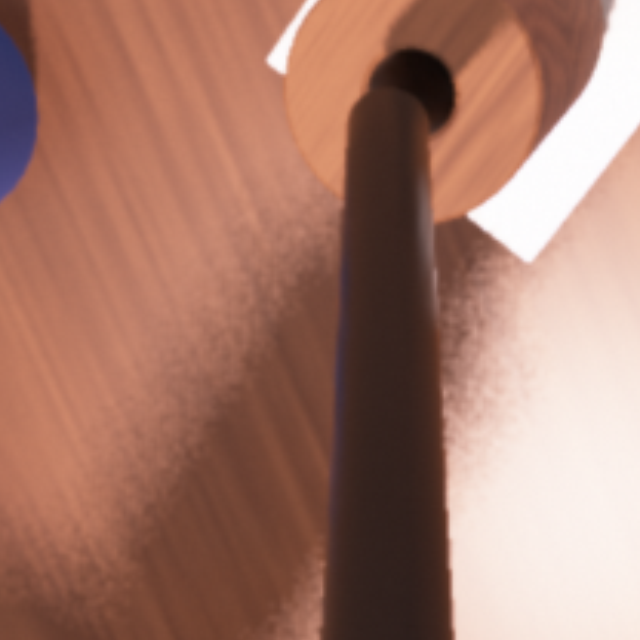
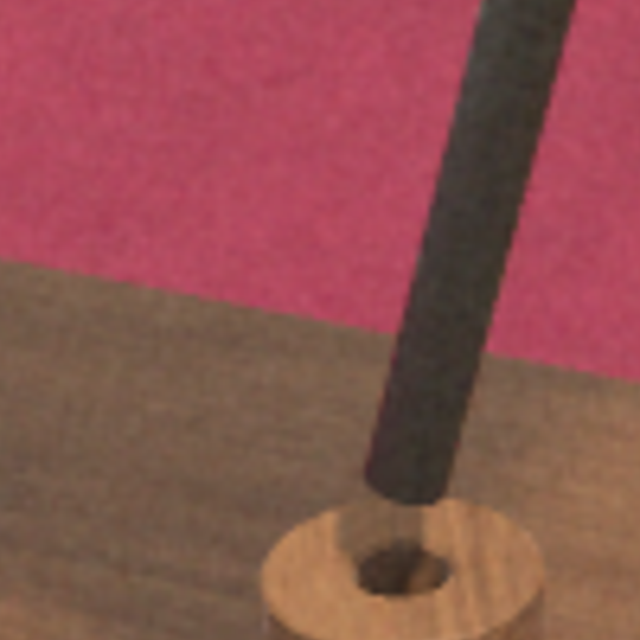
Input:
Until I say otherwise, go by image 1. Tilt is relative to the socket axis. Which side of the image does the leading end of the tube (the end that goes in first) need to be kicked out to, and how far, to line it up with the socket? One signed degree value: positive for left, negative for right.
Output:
-13°
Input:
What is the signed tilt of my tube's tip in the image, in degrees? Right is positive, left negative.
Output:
-13°
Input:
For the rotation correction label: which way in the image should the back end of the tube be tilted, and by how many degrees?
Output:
Left, 13°
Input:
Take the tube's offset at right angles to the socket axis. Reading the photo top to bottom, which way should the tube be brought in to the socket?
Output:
Toward the top
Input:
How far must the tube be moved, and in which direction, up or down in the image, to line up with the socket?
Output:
1.2 mm up
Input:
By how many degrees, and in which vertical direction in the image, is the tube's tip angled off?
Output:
9° up
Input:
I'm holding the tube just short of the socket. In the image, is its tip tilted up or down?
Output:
Up
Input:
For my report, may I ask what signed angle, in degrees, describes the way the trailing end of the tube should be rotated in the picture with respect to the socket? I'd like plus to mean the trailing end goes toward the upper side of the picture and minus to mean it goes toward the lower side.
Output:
+9°
